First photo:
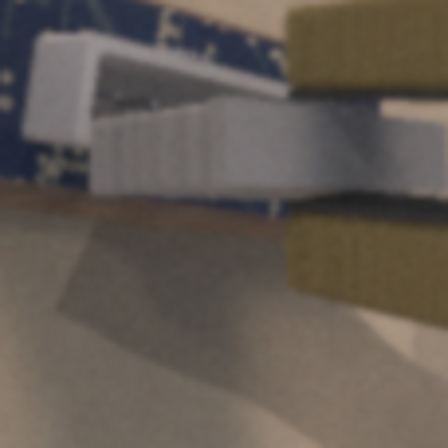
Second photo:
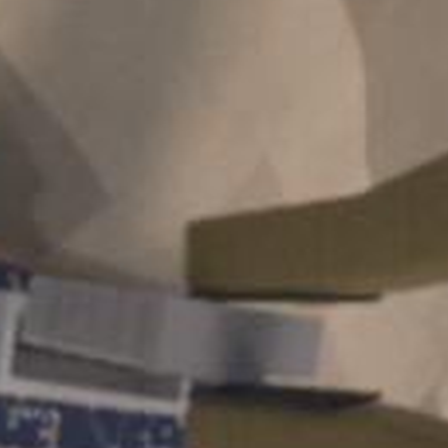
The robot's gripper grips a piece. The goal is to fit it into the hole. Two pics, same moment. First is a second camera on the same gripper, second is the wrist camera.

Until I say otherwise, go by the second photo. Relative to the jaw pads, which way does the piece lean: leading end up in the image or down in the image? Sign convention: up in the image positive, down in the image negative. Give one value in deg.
7
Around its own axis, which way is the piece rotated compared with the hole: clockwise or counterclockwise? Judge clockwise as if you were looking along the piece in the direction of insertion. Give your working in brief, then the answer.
Across its leading end, its midline runs from (113, 346) to (123, 288)
Matched to the hole, that would run from (111, 346) to (124, 288)
So it's rolled about 5° counterclockwise
=> counterclockwise
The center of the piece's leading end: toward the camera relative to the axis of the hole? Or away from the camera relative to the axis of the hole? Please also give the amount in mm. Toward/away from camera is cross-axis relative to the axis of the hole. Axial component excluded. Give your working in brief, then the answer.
The second photo: leading end at (118, 317), hole at (108, 360)
The first photo: leading end at (210, 163), hole at (214, 115)
Let g be the gap along the axis, d the offset away from the second photo's camera, and s the offset downward in the second photo
s ≈ -6.3 mm
In the second photo it looks 0.9 mm out along the axis: 0.78 g + 0.62 d + 0.02 s = 0.9
In the first photo it looks -0.3 mm out along the axis: 0.7 g - 0.71 d + 0.03 s = -0.3
Solving: g = 0.7 mm, d = 0.8 mm
=> 0.8 mm away
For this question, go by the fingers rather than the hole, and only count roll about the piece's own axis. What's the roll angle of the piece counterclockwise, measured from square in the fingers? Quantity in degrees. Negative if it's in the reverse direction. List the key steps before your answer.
Across its leading end, its midline runs from (113, 346) to (123, 288)
Square in the fingers, that would run from (115, 346) to (121, 288)
So it's rolled about 6° clockwise
=> -6
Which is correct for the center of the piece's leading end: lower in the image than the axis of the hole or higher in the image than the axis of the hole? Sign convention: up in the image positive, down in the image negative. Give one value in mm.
6.3
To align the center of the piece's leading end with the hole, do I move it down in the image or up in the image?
down
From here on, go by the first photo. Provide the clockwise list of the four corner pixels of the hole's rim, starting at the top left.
(99, 49), (316, 105), (309, 169), (88, 126)
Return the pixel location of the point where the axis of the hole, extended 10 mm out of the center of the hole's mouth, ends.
(271, 116)
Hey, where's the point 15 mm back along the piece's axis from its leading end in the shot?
(300, 154)
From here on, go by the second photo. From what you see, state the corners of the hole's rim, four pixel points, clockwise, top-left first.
(18, 306), (187, 347), (181, 403), (7, 377)
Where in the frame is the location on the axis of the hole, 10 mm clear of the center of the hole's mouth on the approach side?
(165, 364)
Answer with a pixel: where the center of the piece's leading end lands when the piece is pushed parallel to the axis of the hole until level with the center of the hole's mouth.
(114, 317)
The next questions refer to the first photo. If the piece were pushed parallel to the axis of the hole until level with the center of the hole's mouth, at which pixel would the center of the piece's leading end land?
(207, 163)
